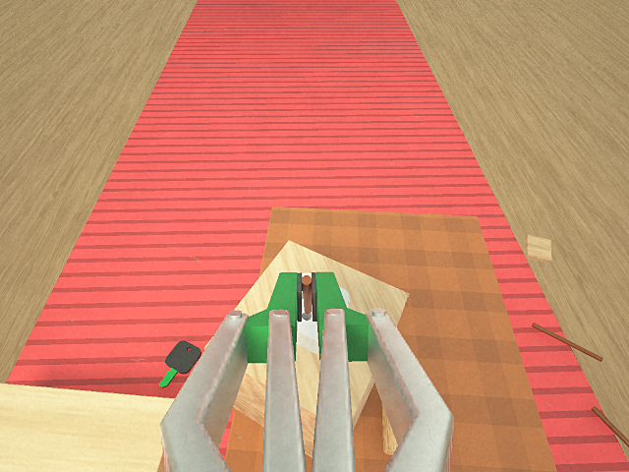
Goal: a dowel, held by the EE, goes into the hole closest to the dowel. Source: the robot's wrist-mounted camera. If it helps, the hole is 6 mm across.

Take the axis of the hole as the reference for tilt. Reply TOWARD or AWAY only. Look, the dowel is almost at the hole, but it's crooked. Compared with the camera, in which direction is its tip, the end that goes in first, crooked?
AWAY
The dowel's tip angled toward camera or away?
away
